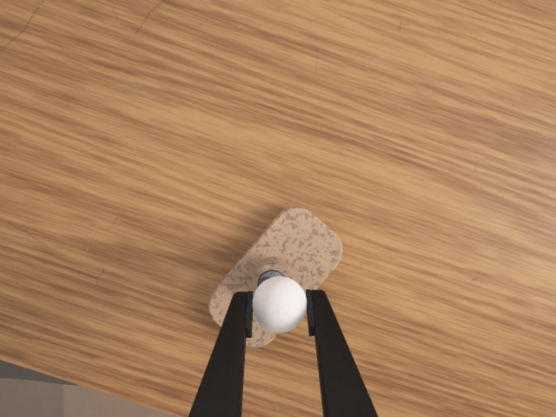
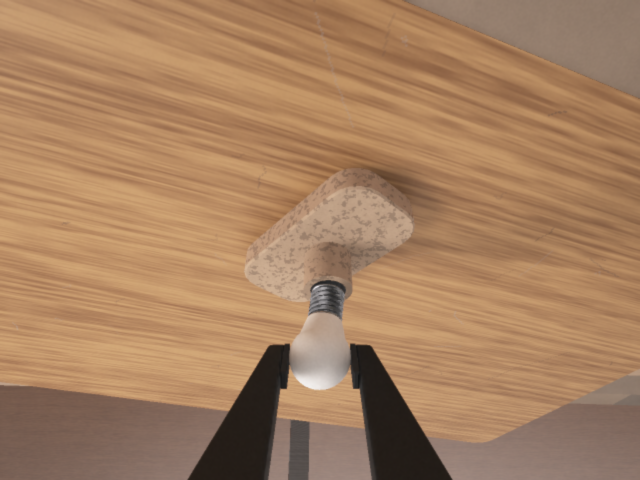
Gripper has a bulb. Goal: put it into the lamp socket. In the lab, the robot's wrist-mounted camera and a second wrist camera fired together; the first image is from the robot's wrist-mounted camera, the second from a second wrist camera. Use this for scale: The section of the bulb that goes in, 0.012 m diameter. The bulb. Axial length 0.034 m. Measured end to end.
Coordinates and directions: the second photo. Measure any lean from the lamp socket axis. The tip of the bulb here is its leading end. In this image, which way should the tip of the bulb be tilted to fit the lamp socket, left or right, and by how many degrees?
Left, 7 degrees

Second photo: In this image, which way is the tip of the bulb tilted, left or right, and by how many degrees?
Right, 7 degrees

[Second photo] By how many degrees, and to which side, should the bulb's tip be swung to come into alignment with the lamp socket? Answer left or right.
7 degrees, left
